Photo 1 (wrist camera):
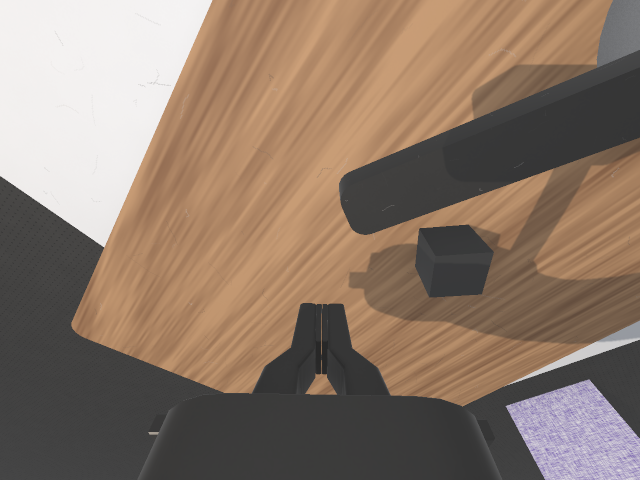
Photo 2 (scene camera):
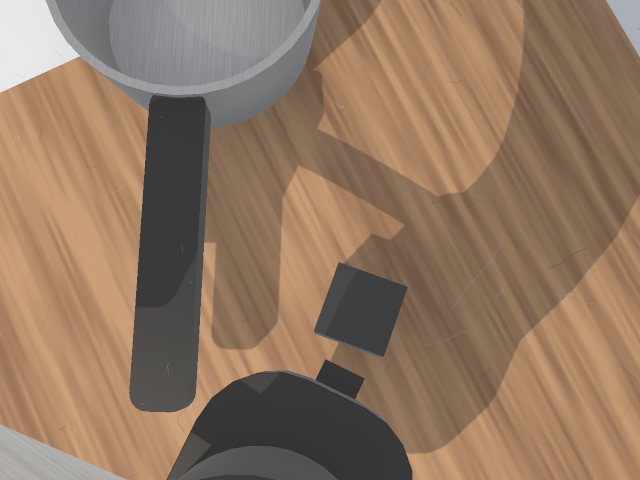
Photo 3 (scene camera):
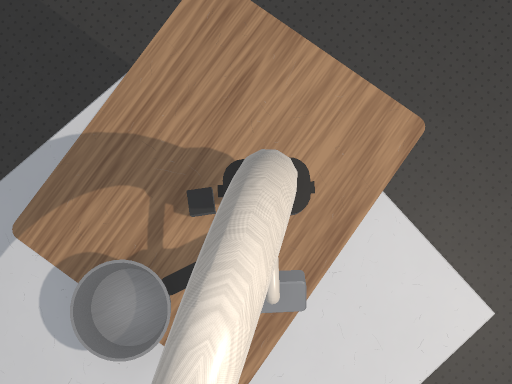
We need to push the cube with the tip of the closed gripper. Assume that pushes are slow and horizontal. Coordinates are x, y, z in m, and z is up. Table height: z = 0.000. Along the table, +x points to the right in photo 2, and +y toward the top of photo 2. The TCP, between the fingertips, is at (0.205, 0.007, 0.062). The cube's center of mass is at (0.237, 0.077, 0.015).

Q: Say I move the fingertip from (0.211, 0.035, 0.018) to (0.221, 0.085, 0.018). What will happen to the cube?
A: It slides, and turns clockwise by about 50° (seen from above).
